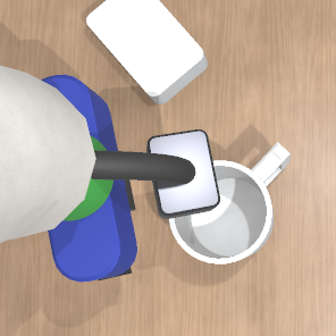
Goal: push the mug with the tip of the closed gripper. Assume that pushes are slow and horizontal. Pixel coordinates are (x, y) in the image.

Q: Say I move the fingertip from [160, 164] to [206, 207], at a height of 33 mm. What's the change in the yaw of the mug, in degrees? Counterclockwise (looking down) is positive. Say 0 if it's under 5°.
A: 39
